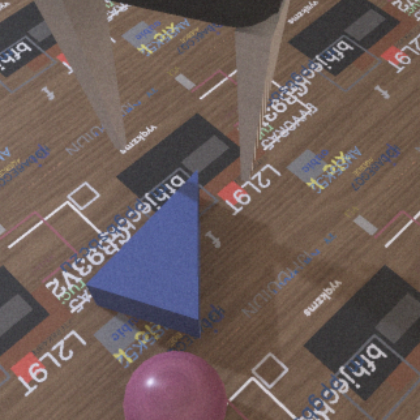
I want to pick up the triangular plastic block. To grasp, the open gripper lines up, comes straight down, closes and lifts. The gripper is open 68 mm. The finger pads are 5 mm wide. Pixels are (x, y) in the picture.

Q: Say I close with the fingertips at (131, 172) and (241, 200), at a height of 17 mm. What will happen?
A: It's held firmly, and lifts cleanly.
